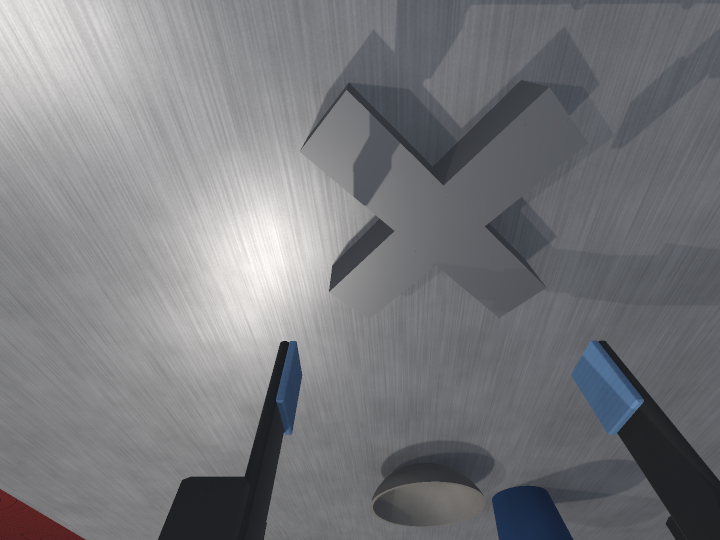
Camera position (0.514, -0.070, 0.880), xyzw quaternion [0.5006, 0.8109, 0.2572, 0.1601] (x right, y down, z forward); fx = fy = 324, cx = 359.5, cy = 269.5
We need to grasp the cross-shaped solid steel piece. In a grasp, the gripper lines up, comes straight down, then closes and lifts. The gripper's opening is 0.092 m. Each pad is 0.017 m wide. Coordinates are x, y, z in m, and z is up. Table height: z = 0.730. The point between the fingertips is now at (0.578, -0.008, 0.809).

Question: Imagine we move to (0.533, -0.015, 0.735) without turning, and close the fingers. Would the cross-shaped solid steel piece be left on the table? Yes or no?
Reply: Yes
